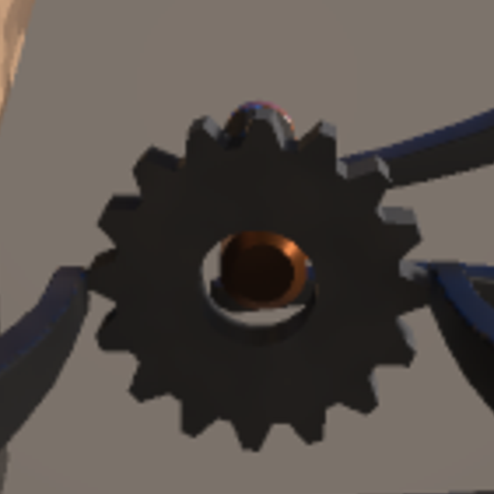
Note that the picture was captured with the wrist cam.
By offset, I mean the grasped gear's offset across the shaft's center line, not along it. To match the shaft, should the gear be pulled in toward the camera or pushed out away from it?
Pushed out
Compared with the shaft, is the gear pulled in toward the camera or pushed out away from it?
Pulled in
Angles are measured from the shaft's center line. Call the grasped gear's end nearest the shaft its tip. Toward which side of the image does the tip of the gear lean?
Right
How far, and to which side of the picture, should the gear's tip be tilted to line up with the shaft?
4° to the left
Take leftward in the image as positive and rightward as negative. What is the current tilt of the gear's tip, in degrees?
-4°
